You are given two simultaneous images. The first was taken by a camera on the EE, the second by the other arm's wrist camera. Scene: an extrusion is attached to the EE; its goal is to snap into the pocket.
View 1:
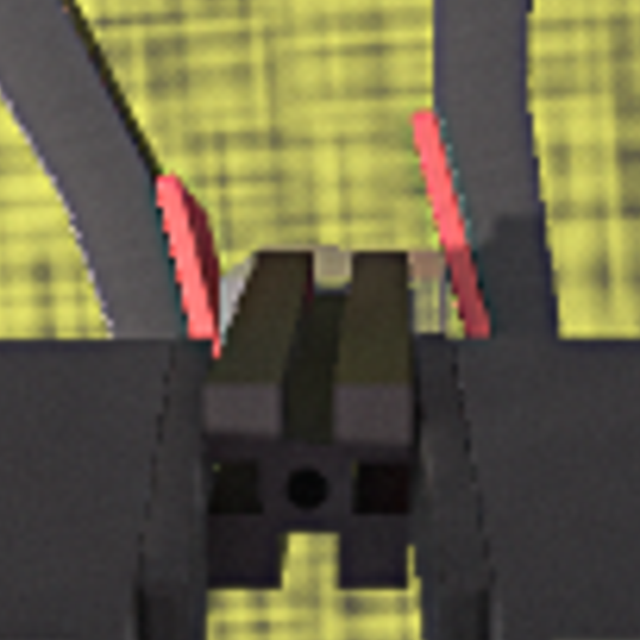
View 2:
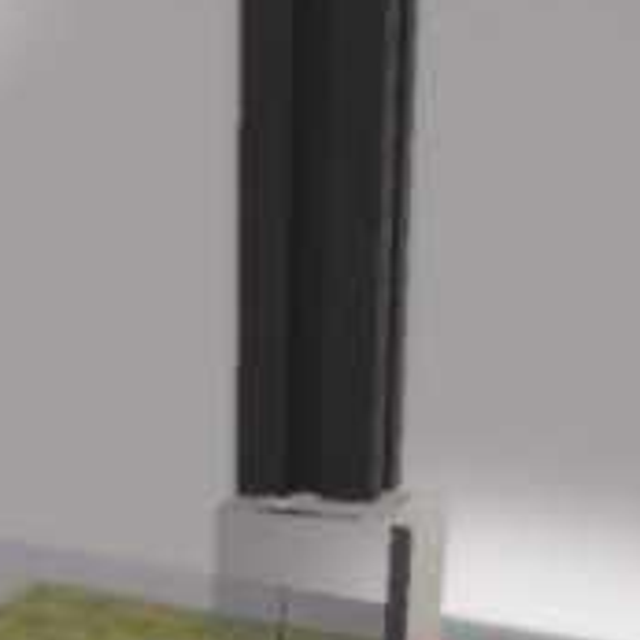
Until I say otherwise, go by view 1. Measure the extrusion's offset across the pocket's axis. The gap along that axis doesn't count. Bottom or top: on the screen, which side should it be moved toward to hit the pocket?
bottom
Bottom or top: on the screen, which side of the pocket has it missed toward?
top
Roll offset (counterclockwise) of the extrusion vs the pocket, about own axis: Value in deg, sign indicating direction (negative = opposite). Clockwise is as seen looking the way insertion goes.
0
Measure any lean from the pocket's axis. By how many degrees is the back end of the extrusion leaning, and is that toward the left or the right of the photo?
2°, toward the right.
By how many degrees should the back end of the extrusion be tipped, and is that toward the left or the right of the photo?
2°, toward the left.
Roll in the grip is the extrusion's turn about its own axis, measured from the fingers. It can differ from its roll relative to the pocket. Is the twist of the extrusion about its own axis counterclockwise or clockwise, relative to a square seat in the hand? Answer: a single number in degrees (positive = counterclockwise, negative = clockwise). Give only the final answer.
0
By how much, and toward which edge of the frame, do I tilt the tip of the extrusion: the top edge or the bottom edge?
3° toward the bottom edge
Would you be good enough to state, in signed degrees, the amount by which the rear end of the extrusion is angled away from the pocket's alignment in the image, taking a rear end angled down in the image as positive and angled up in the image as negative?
+3°
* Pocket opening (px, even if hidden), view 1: [329, 388]
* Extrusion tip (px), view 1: [333, 325]
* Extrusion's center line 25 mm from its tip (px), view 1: [324, 385]
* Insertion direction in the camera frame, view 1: [0.08, -0.08, 0.99]
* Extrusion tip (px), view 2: [319, 490]
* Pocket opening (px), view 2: [337, 498]
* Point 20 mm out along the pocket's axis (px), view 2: [350, 220]
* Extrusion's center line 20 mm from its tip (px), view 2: [326, 201]
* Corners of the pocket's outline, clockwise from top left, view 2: [251, 505], [288, 480], [419, 492], [390, 518]
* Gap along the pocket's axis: 1.3 mm
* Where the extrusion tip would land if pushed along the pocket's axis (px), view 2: [319, 509]
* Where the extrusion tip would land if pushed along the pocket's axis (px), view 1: [334, 323]
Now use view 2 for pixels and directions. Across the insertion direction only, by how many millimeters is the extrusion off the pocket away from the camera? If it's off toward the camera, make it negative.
-4.2 mm
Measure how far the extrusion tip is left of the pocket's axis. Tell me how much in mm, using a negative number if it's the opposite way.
1.3
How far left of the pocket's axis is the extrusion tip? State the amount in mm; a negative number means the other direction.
1.3
